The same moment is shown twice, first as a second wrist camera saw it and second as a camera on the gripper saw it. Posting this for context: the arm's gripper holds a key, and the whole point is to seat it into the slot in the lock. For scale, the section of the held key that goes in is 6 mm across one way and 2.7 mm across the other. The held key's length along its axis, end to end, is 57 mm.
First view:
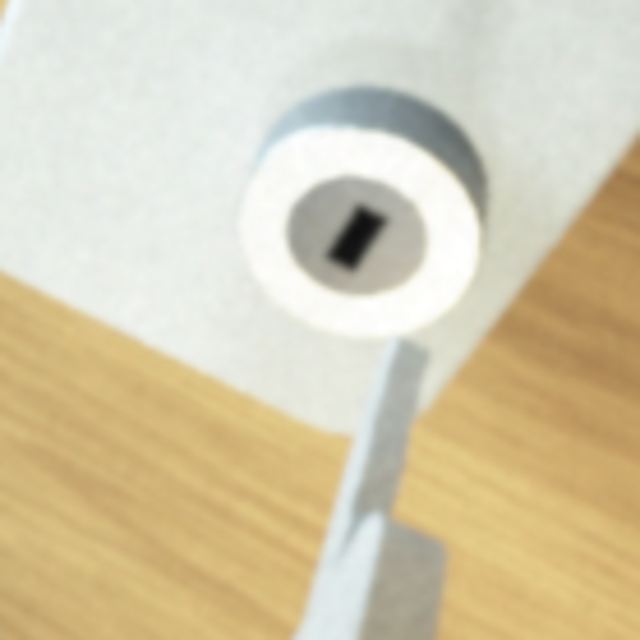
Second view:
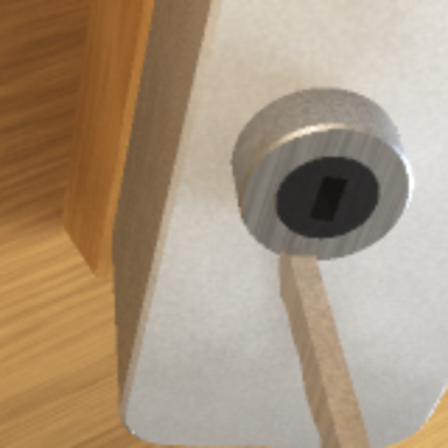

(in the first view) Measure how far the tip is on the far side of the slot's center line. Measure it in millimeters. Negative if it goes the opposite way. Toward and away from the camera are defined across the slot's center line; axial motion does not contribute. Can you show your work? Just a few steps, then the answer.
The first view: tip at x=405, y=349, slot at x=356, y=238
The second view: tip at x=292, y=256, slot at x=327, y=198
Let g be the gap along the axis, d the offset away from the first view's camera, and s the offset to the right in the first view
s ≈ 5.6 mm
In the first view it looks 7.2 mm out along the axis: 0.55 g + 0.83 d - 0.04 s = 7.2
In the second view it looks 4.7 mm out along the axis: 0.66 g - 0.74 d - 0.14 s = 4.7
Solving: g = 10.5 mm, d = 2.0 mm
Answer: 2.0
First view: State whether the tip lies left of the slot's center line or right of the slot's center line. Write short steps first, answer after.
Tip at x=405, y=349, slot at x=356, y=238
Gap along the axis ≈ 10.5 mm
Pushed straight in, it lands at x=420, y=272
Its miss has a component of 69.9 px right
Scale that way ≈ 12.44 px/mm
Offset = 69.9 / 12.44 = 5.6 mm
Answer: Right
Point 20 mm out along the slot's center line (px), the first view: x=316, y=392
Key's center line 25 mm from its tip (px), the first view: x=349, y=571
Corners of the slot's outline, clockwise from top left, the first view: x=358, y=201, x=390, y=218, x=354, y=273, x=323, y=257
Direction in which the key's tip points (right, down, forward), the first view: [0.25, -0.53, 0.81]
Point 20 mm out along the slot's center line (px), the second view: x=363, y=327
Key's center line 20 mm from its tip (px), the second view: x=333, y=413
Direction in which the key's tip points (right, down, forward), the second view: [-0.26, -0.76, 0.59]
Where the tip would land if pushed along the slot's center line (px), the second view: x=277, y=191
